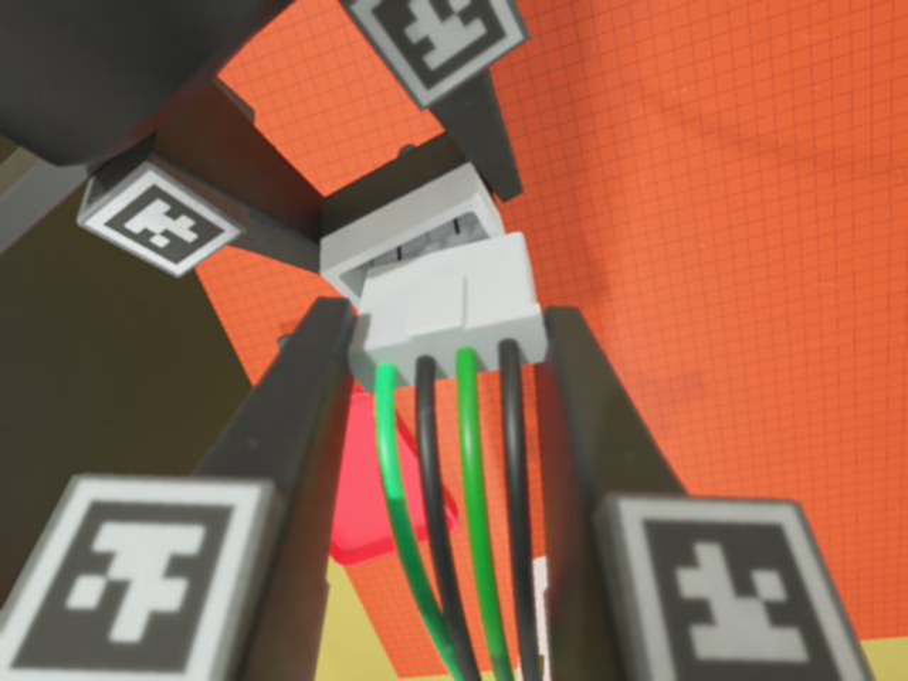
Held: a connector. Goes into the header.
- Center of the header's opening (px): (414, 260)
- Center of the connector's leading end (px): (449, 270)
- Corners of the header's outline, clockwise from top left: (336, 275), (473, 208), (494, 244), (365, 304)
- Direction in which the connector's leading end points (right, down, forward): [0.02, -0.69, 0.72]
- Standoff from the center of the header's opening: 6 mm
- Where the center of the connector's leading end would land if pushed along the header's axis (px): (445, 247)
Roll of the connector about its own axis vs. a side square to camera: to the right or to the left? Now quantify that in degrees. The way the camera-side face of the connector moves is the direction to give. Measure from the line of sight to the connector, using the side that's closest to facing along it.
19° left
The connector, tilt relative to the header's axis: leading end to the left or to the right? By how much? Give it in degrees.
8° right
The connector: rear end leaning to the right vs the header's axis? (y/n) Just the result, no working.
No
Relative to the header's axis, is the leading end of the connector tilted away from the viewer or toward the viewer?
Away
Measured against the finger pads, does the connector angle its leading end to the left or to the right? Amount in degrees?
0°
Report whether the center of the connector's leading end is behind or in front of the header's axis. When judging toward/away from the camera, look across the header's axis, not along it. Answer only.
In front
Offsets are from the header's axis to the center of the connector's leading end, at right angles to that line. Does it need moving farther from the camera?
Yes.
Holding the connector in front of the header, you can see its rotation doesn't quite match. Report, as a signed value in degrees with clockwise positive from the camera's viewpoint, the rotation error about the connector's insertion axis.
+10 degrees
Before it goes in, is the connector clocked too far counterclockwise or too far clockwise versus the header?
clockwise
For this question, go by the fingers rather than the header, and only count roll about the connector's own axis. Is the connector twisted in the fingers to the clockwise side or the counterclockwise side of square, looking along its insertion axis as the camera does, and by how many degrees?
the counterclockwise side, 19 degrees
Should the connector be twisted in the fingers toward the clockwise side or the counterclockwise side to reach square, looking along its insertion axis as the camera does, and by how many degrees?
the clockwise side, 19 degrees
